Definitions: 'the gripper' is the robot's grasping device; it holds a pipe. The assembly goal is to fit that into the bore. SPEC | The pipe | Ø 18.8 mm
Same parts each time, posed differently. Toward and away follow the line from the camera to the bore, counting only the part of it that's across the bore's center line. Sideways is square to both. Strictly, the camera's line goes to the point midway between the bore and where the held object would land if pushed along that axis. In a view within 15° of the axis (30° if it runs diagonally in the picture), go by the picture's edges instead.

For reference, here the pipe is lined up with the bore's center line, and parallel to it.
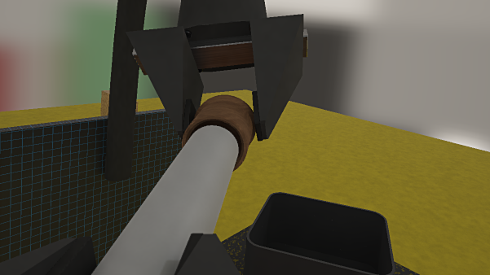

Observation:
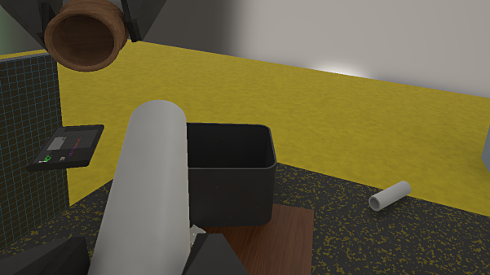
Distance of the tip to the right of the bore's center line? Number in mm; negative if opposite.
31.0

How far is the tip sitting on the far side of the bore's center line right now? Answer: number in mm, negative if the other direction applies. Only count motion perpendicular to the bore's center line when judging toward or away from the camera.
12.7
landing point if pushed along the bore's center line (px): (158, 89)
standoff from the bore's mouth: 29.8 mm
